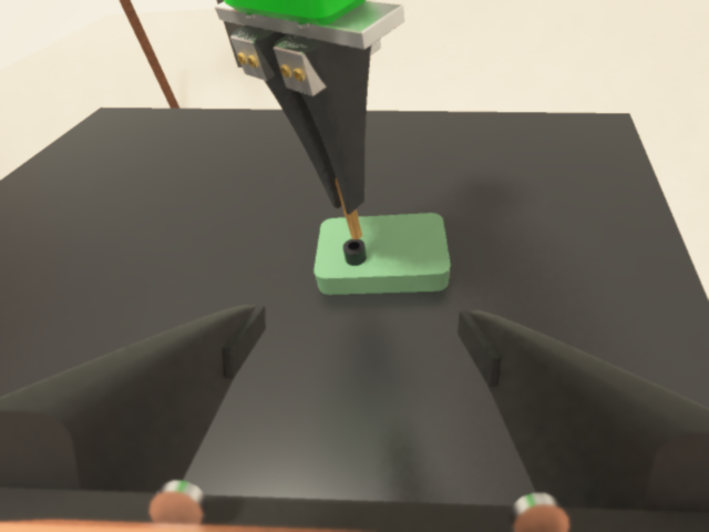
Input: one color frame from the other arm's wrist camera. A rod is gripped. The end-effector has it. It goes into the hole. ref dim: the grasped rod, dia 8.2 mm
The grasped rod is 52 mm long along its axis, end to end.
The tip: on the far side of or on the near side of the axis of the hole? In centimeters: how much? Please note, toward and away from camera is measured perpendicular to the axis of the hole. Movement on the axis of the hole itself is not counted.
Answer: Far side, 0.29 cm
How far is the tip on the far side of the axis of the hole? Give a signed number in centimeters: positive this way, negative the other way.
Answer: +0.29
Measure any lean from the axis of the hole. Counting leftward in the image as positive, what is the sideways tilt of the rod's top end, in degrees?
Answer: 4°
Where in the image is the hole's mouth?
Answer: (353, 245)
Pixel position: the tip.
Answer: (356, 235)
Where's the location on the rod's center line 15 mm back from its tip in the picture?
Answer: (352, 220)
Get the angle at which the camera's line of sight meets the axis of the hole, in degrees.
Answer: 45 degrees
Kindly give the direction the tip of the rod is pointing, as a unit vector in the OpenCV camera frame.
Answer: [0.18, 0.61, 0.77]
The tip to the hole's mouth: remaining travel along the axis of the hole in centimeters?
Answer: 0.62 cm
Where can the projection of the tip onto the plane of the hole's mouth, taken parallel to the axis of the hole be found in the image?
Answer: (357, 242)
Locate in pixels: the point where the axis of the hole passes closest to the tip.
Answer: (352, 239)
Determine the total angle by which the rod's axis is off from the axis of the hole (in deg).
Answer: 6 degrees
